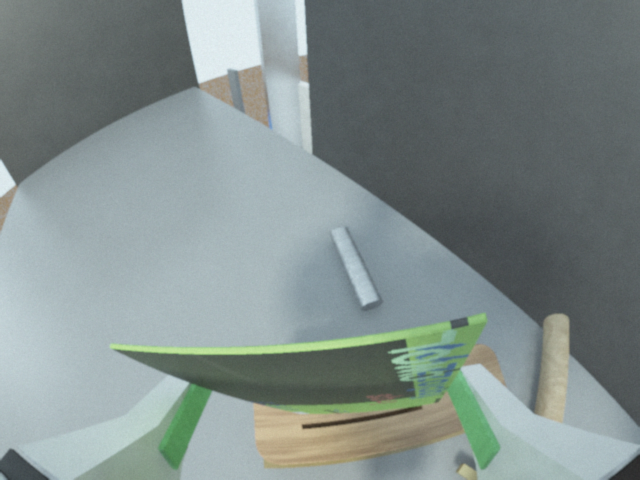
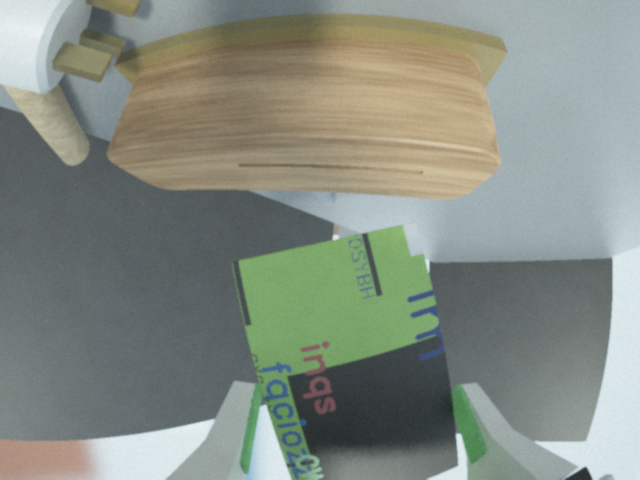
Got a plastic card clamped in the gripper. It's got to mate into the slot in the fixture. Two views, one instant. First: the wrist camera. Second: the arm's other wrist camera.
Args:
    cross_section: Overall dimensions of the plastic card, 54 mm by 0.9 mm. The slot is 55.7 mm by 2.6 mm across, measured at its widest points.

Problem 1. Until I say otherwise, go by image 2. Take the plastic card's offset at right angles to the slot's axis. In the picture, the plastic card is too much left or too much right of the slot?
Too much right

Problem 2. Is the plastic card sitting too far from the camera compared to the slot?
Yes

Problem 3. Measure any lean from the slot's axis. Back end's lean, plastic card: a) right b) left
a
